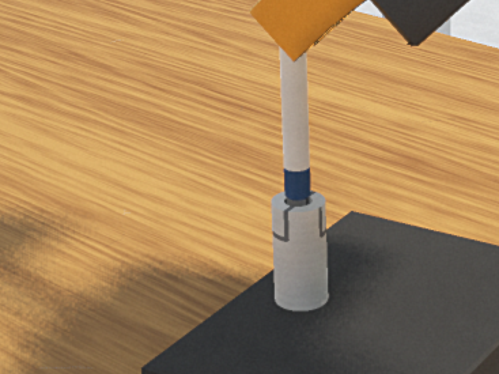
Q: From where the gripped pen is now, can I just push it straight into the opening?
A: Yes. It's lined up and straight, so push it straight in.
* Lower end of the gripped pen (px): (297, 196)
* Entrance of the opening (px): (298, 200)
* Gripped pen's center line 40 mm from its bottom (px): (293, 75)
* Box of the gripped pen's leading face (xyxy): [288, 192, 307, 200]
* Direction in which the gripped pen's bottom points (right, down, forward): [0.05, 0.93, 0.36]
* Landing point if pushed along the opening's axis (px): (298, 200)
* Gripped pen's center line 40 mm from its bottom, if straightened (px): (293, 75)
